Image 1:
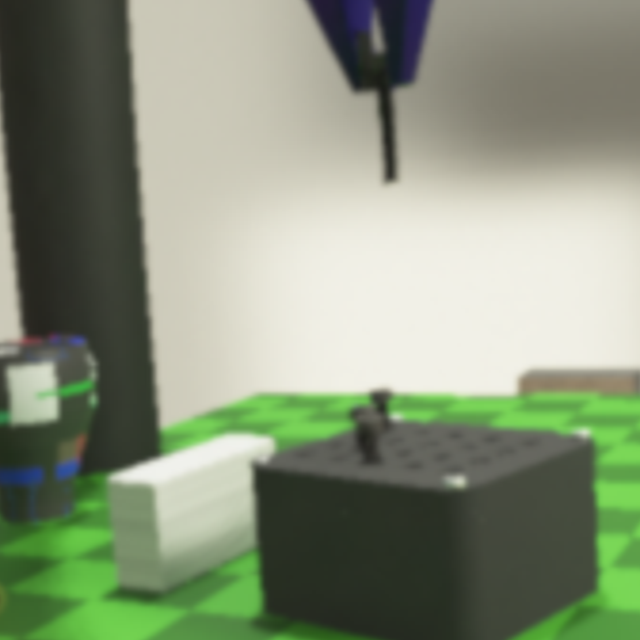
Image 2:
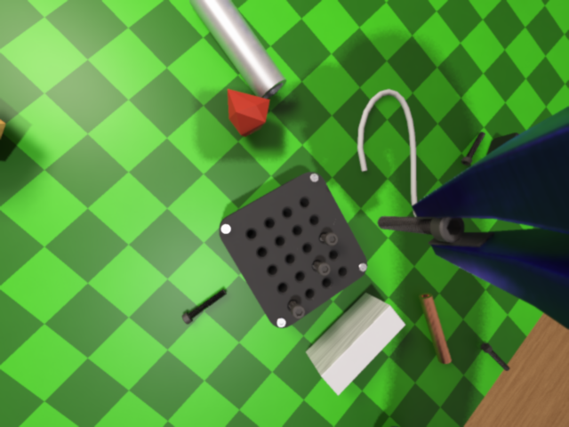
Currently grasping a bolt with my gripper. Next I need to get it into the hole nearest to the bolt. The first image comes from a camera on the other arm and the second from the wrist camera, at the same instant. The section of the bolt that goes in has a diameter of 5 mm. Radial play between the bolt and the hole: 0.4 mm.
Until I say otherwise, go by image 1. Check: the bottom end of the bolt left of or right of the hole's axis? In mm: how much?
1 mm left

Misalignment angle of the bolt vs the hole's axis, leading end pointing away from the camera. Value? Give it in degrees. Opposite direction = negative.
-1

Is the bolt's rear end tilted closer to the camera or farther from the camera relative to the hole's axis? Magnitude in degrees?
1° farther
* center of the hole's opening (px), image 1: (409, 465)
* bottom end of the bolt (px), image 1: (390, 183)
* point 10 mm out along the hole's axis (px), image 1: (407, 429)
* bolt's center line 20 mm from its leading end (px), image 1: (385, 104)
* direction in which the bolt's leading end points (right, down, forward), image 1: [0.08, 0.99, 0.14]
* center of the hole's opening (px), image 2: (315, 220)
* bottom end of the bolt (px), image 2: (383, 222)
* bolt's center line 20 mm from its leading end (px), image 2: (419, 225)
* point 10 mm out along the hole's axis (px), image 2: (320, 220)
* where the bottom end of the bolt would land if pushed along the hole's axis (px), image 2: (316, 219)
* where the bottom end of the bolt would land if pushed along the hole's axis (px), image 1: (407, 466)

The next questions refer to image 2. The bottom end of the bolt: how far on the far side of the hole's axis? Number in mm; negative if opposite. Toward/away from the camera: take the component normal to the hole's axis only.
1

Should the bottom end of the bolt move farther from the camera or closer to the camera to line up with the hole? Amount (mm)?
1 mm closer

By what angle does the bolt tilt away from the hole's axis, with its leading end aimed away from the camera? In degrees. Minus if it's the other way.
0
